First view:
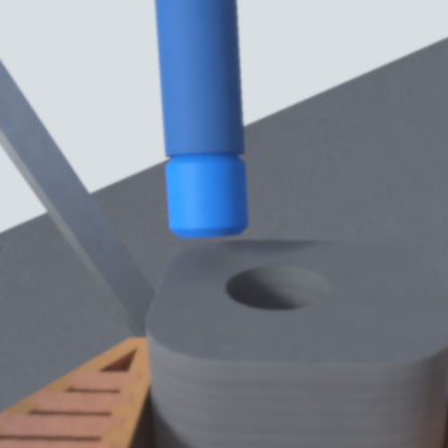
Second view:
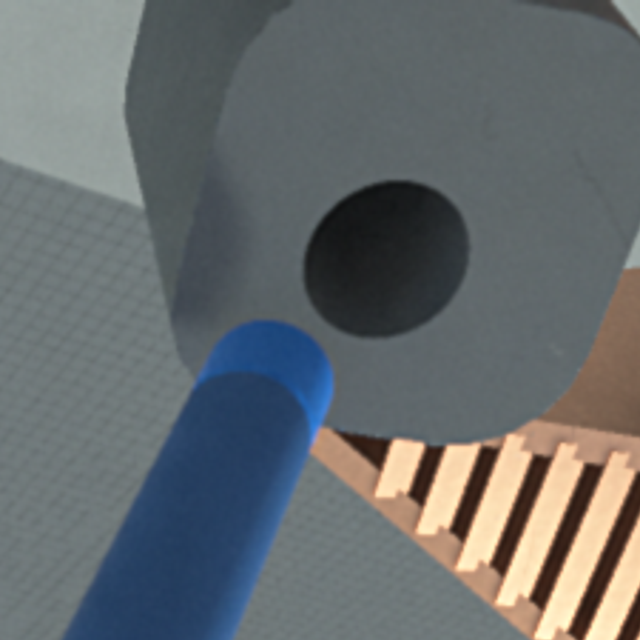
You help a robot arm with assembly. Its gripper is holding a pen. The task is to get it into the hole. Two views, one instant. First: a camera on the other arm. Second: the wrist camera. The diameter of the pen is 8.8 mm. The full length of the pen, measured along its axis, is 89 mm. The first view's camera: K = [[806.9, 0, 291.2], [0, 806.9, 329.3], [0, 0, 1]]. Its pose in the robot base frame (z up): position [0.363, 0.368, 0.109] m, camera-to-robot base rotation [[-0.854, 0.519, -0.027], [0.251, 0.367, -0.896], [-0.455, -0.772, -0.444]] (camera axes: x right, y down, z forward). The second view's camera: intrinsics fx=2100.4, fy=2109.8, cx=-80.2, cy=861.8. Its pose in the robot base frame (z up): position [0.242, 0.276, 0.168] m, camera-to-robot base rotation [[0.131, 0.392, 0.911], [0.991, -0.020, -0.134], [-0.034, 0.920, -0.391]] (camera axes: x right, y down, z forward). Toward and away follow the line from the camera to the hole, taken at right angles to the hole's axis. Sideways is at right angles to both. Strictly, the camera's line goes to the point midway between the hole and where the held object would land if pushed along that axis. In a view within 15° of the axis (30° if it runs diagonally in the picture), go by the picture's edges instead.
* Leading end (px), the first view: (210, 236)
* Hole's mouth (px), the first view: (278, 287)
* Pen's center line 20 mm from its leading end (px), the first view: (199, 49)
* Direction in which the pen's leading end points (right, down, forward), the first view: [0.04, 0.99, 0.15]
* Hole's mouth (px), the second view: (386, 261)
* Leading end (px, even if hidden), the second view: (271, 374)
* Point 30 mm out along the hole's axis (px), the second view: (480, 482)
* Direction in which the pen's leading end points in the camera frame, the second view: [0.32, -0.60, 0.73]
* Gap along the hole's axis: 3.2 mm
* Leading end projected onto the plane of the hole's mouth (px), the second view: (265, 353)
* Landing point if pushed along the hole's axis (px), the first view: (211, 262)
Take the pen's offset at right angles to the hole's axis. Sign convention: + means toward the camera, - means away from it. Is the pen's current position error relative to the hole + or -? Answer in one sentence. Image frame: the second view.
The error is -.
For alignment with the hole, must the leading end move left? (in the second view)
No
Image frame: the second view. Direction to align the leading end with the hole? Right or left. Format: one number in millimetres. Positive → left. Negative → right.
-9.5
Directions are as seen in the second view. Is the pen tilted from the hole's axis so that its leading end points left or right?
Right
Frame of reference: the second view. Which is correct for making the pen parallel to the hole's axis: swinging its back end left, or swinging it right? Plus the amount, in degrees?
Right, 18 degrees
